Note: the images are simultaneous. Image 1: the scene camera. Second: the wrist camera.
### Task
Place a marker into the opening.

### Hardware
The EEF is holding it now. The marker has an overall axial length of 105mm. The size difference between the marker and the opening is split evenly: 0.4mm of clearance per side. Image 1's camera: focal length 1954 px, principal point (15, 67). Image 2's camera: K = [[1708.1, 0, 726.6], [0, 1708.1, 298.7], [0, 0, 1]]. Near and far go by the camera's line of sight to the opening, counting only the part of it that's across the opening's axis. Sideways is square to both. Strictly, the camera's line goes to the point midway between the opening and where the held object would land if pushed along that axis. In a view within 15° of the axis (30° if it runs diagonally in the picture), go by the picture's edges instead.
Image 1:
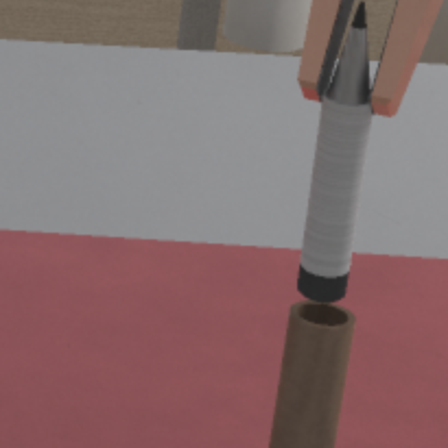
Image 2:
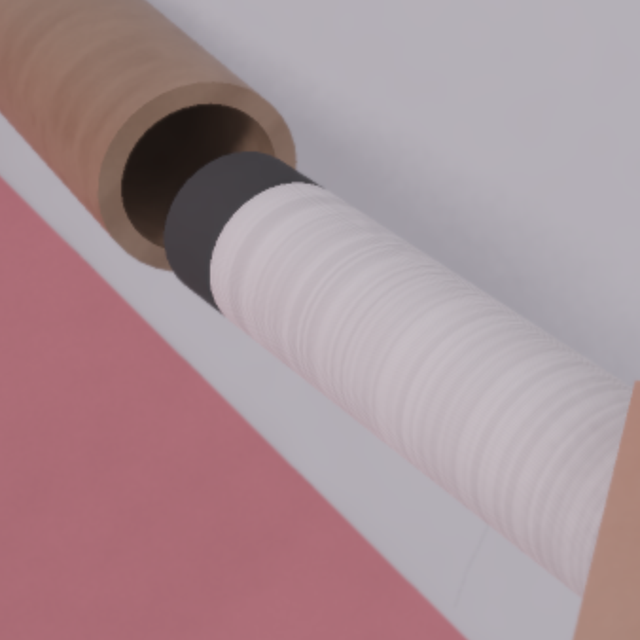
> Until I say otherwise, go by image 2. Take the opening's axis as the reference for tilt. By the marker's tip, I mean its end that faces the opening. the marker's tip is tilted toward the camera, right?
yes
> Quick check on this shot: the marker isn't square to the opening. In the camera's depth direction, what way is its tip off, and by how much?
Toward the camera, 3°
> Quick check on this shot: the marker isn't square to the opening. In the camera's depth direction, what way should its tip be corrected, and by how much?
Away from the camera, 3°
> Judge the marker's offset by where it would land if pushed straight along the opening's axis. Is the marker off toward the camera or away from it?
away
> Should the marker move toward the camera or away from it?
toward
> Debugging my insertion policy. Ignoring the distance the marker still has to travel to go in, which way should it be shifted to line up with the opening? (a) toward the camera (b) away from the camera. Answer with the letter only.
a
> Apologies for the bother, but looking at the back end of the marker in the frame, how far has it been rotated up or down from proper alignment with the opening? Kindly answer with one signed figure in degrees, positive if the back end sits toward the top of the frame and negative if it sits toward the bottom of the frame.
+5°
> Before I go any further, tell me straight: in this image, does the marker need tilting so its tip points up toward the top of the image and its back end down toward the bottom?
Yes
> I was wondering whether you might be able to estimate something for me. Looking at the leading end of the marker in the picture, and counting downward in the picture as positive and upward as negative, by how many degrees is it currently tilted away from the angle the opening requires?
+5°
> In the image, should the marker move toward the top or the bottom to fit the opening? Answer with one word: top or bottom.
top
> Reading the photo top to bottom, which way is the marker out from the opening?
Toward the bottom
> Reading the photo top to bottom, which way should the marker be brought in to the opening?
Toward the top
